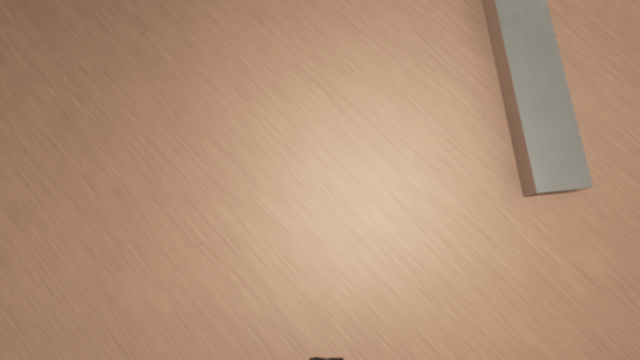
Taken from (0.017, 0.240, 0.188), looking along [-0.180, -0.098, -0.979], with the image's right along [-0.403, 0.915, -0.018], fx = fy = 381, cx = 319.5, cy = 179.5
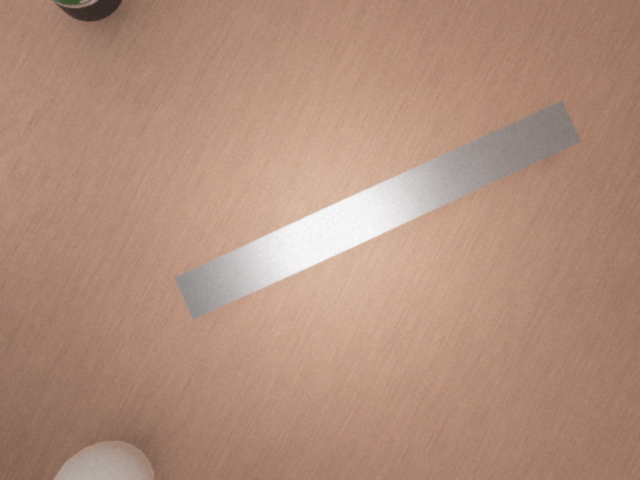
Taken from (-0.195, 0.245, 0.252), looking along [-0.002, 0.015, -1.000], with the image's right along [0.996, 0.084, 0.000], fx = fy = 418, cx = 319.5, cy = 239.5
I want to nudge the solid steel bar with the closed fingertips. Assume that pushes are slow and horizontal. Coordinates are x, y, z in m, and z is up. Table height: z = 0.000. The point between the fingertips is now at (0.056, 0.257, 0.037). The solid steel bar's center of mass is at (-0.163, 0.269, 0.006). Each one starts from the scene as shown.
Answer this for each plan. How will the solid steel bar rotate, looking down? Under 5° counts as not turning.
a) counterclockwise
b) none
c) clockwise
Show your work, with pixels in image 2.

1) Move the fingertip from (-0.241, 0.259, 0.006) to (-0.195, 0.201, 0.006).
Center of mass: (376, 210)
Path: (244, 216) to (313, 321)
Looking along the push, its line passes 0.067 m right of the center of mass.
Pushing on the right turns it counterclockwise.
Answer: a

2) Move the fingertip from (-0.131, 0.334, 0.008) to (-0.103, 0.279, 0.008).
Center of mass: (376, 210)
Path: (440, 105) to (480, 201)
Looking along the push, its line passes 0.058 m left of the center of mass.
Pushing on the left turns it clockwise.
Answer: c

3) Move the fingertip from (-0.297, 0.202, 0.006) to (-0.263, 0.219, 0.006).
Center of mass: (376, 210)
Path: (140, 304) to (200, 280)
The line of the push goes through the center of mass.
That leaves almost no lever to turn it.
Answer: b

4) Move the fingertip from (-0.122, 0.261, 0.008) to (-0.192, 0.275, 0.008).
Center of mass: (376, 210)
Path: (445, 230) to (328, 196)
The line of the push goes through the center of mass.
That leaves almost no lever to turn it.
Answer: b
